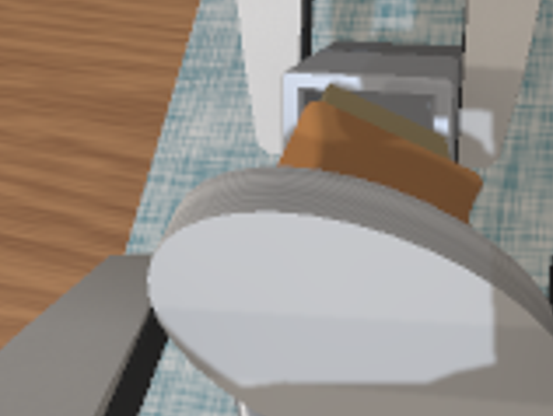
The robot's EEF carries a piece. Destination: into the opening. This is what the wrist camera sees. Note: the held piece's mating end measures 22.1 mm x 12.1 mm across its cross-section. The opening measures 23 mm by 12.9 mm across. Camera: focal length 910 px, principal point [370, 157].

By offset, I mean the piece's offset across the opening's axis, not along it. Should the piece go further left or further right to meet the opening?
left

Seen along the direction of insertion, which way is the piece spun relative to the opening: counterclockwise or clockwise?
It's spun clockwise.

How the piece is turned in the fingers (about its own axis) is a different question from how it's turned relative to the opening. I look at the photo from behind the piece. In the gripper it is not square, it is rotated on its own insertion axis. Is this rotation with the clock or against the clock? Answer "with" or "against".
with

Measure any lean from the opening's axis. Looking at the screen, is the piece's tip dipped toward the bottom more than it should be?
No

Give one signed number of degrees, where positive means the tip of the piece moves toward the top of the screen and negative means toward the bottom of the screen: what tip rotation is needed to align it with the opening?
-6

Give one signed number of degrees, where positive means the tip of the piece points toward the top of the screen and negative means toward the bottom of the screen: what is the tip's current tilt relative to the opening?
6

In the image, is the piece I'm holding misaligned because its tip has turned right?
No

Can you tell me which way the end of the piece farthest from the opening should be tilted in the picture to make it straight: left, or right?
Left
